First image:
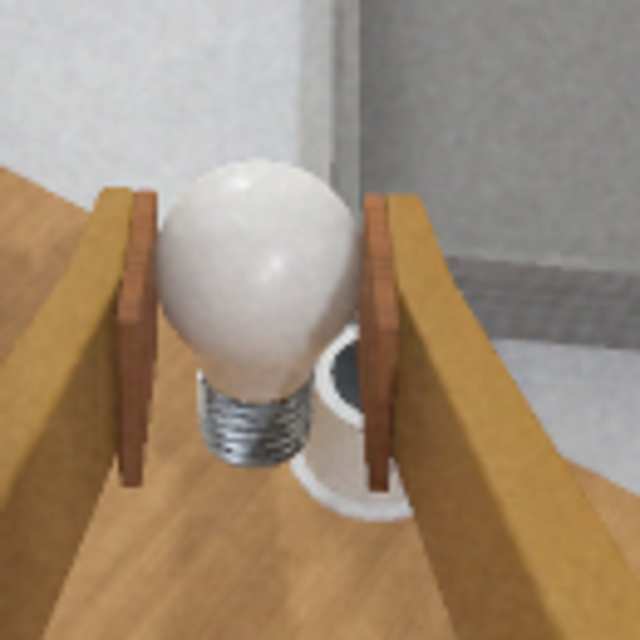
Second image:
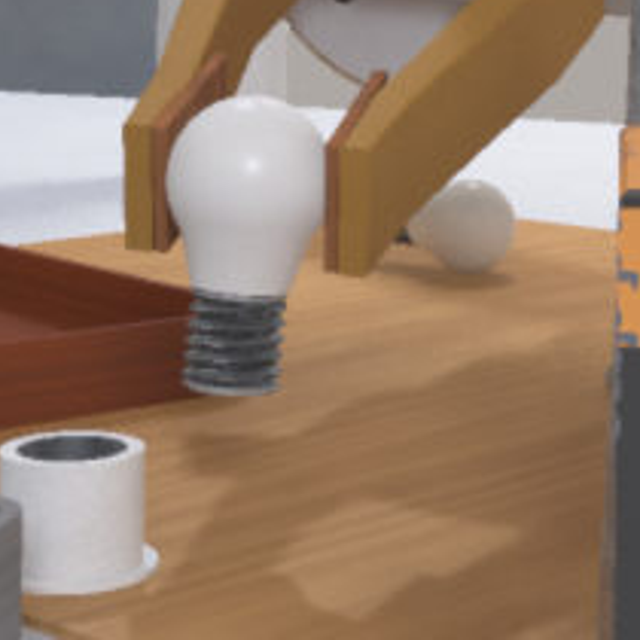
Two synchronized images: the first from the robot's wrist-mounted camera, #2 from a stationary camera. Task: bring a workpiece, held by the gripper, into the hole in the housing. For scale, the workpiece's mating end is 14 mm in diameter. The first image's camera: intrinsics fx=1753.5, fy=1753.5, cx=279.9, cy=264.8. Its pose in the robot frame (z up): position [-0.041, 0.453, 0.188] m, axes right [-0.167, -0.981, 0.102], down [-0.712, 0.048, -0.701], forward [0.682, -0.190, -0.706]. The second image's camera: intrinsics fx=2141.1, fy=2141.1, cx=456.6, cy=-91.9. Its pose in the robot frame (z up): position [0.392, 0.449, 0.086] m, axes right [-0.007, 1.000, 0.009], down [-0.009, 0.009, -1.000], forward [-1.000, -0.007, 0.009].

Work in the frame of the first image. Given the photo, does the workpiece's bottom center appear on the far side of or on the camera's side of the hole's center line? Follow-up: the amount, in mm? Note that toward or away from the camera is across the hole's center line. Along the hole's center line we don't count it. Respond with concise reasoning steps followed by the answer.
The first image: bottom at [255, 427], hole at [386, 377]
The second image: bottom at [230, 387], hole at [72, 448]
Let g be the gap along the axis, d the offset away from the first image's camera, and s the offset to the right in the first image
s ≈ -15.2 mm
In the first image it looks -9.5 mm out along the axis: 0.67 g + 0.74 d + 0.04 s = -9.5
In the second image it looks 7.5 mm out along the axis: 0.97 g - 0.2 d + 0.11 s = 7.5
Solving: g = 5.9 mm, d = -17.3 mm
=> camera's side, 17.3 mm
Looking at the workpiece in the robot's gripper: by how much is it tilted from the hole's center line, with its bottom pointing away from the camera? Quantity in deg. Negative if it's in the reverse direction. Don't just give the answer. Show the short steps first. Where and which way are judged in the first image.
Bottom at [255, 427]
30 mm back along its center line: [259, 261]
If it were straight, that would be at [280, 255]
The difference has a component of 9.0 px towards the camera
At about 6.39 px/mm, that's 9.0 / 6.39 = 1.4 mm
Its top leans asin(1.4 / 30) = 3° that way, so its bottom points away from the camera
=> 3
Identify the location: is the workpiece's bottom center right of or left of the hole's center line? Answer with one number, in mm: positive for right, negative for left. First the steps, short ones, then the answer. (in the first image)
Bottom at [255, 427], hole at [386, 377]
Gap along the axis ≈ 5.9 mm
Pushed straight in, it lands at [251, 457]
Its miss has a component of 118.4 px left
Scale that way ≈ 7.8 px/mm
Offset = 118.4 / 7.8 = 15.2 mm
=> -15.2
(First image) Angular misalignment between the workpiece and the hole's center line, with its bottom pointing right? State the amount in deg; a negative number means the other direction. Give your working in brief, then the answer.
Bottom at [255, 427]
30 mm back along its center line: [259, 261]
If it were straight, that would be at [280, 255]
The difference has a component of 19.5 px left
At about 9.05 px/mm, that's 19.5 / 9.05 = 2.2 mm
Its top leans asin(2.2 / 30) = 4° that way, so its bottom points right
=> 4
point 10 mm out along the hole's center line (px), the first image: [397, 325]
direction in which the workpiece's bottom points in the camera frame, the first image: [-0.02, 0.68, 0.73]
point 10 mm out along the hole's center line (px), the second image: [72, 373]
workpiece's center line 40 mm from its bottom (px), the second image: [258, 101]
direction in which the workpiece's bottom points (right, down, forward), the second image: [-0.09, 1.00, -0.03]
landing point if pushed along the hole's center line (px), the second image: [230, 429]
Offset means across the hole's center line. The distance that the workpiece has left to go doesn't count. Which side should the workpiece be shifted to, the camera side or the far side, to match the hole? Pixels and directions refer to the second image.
The camera side, 8.7 mm.
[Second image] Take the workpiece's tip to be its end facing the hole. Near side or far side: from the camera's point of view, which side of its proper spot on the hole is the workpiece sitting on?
Far side
